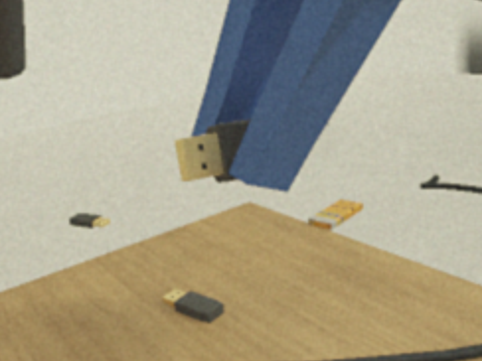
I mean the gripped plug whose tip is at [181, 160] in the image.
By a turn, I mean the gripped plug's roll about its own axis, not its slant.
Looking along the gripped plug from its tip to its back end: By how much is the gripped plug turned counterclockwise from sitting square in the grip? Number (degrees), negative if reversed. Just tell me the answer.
28.4
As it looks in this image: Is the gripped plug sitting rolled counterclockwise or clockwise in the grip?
Counterclockwise
